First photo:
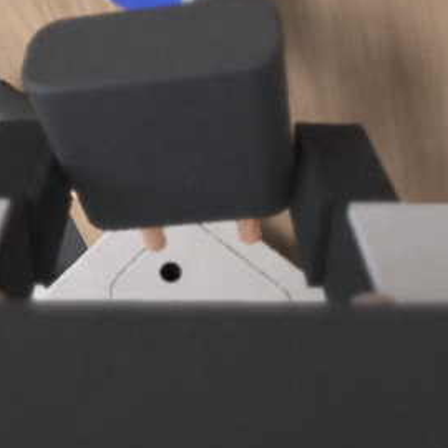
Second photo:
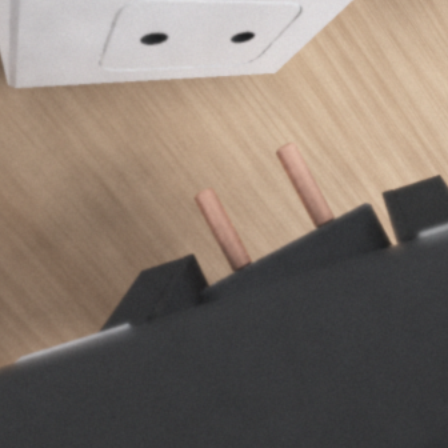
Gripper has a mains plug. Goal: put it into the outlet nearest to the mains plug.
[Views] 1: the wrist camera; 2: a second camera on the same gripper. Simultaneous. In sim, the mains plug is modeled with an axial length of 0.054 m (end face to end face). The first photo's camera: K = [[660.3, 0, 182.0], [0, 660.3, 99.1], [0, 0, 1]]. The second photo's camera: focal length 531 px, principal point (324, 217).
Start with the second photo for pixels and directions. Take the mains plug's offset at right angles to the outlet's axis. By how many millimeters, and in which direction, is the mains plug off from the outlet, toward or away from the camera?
0.9 mm toward the camera
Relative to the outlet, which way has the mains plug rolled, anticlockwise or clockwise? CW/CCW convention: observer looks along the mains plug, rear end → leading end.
Anticlockwise
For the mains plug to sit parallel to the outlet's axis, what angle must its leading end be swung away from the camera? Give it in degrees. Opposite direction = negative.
1
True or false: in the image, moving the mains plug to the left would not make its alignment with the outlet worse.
True
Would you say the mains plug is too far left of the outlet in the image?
No
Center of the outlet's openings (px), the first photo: (201, 297)
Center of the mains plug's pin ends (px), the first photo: (203, 240)
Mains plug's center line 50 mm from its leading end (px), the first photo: (153, 57)
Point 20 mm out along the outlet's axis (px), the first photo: (208, 257)
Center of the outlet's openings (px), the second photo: (200, 38)
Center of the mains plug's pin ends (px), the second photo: (243, 169)
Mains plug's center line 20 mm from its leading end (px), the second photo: (290, 257)
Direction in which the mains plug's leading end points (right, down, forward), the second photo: [-0.47, -0.88, -0.01]
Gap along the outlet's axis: 28.3 mm
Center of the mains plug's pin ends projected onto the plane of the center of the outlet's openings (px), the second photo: (207, 34)
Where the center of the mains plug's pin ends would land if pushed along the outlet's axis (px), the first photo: (194, 298)
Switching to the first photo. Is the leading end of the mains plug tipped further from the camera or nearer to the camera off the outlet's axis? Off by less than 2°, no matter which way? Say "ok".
Nearer
